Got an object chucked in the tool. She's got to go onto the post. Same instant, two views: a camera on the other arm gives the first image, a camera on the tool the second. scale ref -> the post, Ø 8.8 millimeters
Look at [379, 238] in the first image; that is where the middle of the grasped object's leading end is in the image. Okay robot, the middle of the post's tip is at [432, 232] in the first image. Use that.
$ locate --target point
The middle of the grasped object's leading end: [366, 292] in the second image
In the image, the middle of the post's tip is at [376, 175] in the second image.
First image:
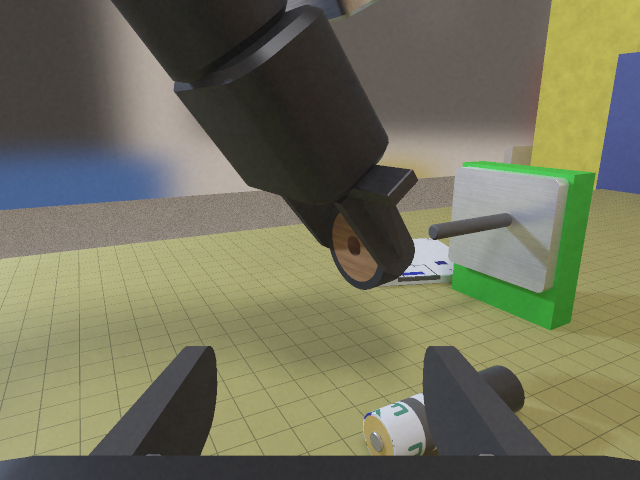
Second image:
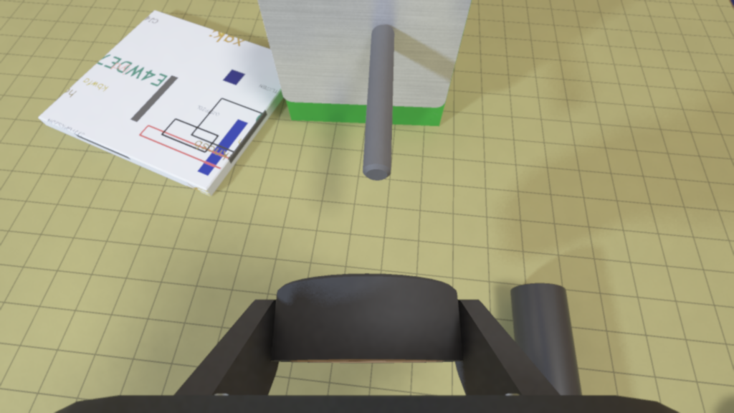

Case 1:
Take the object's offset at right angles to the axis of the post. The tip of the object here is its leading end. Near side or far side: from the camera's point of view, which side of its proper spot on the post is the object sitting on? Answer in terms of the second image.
Near side
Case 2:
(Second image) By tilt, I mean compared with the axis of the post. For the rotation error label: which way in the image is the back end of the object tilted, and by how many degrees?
Right, 3°
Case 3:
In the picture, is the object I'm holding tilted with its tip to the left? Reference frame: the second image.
Yes
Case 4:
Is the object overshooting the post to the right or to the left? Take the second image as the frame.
left
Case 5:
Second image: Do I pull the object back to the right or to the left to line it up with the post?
right
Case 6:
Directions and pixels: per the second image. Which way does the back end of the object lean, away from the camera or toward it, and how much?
Away from the camera, 5 degrees.
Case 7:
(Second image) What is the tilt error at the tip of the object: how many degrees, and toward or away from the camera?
5° toward the camera
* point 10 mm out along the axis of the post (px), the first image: [419, 234]
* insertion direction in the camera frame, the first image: [0.86, -0.14, 0.50]
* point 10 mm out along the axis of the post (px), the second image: [375, 203]
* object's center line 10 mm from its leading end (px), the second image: [366, 333]
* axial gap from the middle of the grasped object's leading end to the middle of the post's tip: 37.1 mm
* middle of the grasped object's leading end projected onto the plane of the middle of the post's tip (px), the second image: [373, 172]
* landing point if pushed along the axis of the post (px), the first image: [431, 229]
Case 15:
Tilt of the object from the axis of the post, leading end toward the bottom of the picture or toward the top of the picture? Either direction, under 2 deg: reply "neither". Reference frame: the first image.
up
